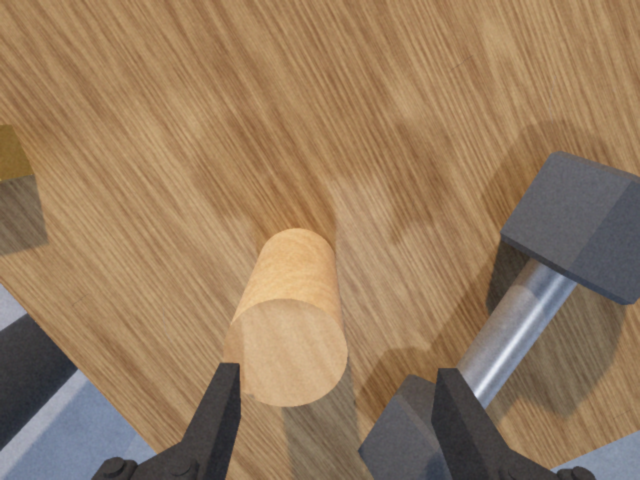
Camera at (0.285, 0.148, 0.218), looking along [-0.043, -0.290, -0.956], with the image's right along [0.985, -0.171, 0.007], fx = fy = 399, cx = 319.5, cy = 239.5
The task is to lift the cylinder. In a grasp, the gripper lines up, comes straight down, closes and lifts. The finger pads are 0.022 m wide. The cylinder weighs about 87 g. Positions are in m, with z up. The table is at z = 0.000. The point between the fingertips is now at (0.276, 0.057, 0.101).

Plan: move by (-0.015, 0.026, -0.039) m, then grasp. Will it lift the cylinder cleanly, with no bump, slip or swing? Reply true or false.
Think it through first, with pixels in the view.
Open fingertips: (209, 284) and (368, 289)
Their height above the table: 0.063 m
Way in: clear.
The fingers overlap it by 0.028 m from their tips.
Width at the pads: 0.043 m
Once gripped, the pads press on it about 10° from head-on.
Weight: about 87 g
Center of mass: (292, 300), 0.014 m horizontally from the middle of where it's gripped
The pads can hold that.
Answer: true

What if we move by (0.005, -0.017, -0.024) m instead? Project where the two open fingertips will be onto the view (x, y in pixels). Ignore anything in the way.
(273, 385) and (435, 389)

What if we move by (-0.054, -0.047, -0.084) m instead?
(195, 377) and (309, 380)
